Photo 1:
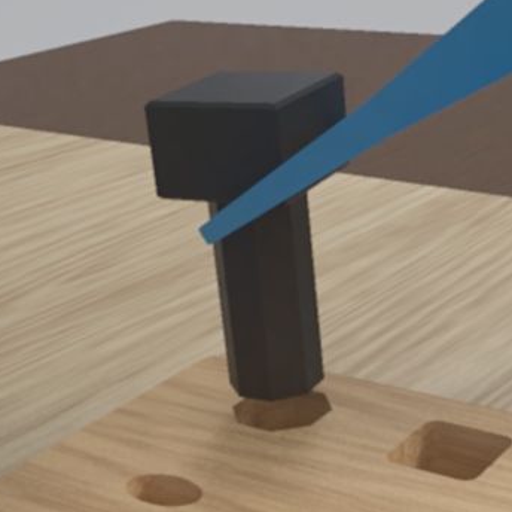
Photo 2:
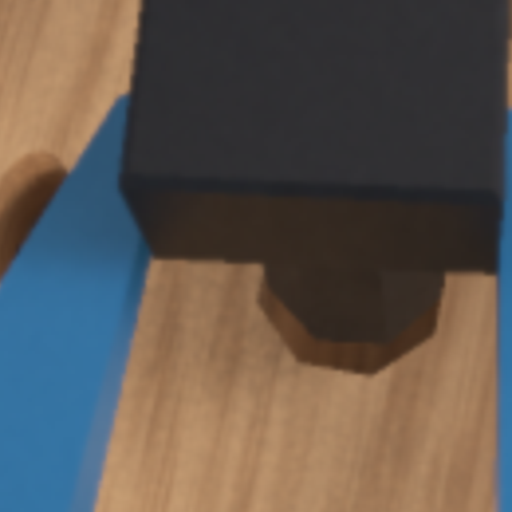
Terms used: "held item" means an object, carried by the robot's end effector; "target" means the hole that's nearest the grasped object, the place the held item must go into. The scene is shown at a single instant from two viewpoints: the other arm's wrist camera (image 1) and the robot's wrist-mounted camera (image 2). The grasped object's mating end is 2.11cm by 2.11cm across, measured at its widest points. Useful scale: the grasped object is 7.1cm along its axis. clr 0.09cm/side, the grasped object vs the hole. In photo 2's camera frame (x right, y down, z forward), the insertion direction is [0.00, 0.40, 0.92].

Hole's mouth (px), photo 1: [282, 408]
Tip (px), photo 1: [276, 380]
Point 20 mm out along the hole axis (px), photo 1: [275, 330]
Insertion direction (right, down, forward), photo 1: [0.07, 0.93, 0.37]
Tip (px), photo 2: [357, 259]
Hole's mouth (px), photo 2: [352, 283]
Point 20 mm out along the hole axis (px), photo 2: [345, 237]
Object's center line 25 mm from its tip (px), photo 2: [347, 193]
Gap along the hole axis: 6.7 mm
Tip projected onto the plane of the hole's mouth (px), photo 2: [359, 274]
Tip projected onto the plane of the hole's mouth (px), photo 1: [279, 405]
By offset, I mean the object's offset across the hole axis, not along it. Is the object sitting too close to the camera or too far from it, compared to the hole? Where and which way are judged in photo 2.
Too far
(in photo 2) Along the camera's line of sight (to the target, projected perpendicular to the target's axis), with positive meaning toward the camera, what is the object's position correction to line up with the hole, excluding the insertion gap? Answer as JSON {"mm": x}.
{"mm": 1.0}
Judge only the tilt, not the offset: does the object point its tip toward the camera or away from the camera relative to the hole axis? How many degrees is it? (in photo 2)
Toward, 1.0 degrees
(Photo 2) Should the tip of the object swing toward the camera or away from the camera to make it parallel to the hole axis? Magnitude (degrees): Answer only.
Away, 1.0 degrees
